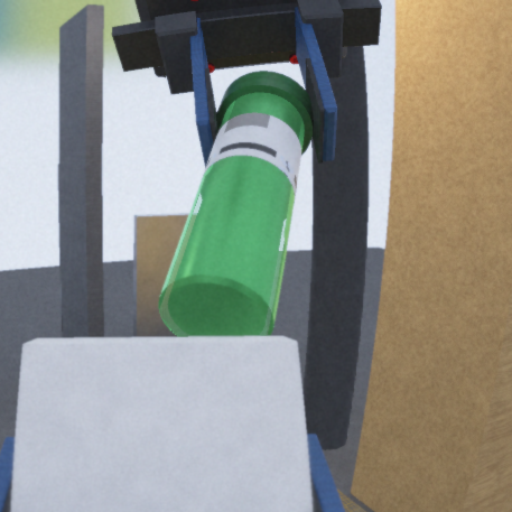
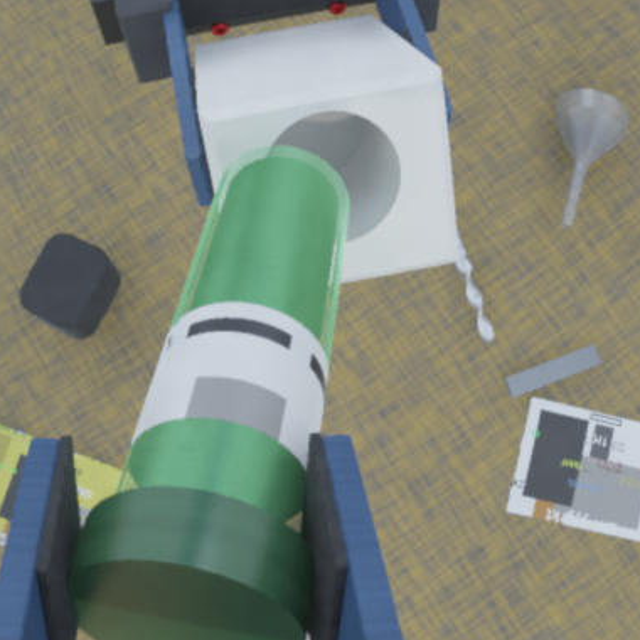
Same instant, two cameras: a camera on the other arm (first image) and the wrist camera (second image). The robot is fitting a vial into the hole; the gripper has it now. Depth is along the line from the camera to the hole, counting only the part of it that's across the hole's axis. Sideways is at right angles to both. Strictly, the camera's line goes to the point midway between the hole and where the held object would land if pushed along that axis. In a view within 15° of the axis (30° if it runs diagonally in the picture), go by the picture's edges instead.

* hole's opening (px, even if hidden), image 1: (164, 370)
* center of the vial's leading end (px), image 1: (214, 320)
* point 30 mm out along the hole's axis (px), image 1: (162, 250)
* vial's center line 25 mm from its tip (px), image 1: (234, 242)
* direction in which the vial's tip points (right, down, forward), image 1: [-0.25, 0.77, -0.59]
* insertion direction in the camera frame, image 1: [0.01, 0.91, -0.42]
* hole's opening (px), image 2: (331, 179)
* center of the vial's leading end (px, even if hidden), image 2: (283, 199)
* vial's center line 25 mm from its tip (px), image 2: (264, 283)
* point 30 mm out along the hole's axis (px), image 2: (358, 237)
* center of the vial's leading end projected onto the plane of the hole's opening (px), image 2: (278, 180)
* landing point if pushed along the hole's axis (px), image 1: (217, 366)
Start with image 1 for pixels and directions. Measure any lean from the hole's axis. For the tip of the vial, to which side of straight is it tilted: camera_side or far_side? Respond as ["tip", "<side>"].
["tip", "camera_side"]
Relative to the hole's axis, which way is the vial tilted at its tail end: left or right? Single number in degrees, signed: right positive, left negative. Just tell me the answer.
15
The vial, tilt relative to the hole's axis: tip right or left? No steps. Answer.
left
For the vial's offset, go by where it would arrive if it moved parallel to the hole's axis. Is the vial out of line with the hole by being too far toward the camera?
Yes
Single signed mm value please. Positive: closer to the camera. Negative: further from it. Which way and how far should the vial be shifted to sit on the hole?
-1.2
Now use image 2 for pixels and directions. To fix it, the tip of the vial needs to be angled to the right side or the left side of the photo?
It needs to be angled to the left side.
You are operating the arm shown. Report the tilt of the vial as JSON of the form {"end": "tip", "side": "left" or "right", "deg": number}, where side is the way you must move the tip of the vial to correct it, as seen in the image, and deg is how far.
{"end": "tip", "side": "left", "deg": 17}
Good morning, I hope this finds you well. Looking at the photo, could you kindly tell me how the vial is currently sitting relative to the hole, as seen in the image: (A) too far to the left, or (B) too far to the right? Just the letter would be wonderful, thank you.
A
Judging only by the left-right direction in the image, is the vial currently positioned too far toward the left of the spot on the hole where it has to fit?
Yes
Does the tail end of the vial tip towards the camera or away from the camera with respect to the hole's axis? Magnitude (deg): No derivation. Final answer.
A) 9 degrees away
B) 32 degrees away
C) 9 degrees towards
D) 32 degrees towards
A
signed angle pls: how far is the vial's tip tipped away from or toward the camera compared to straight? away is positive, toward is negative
-9°
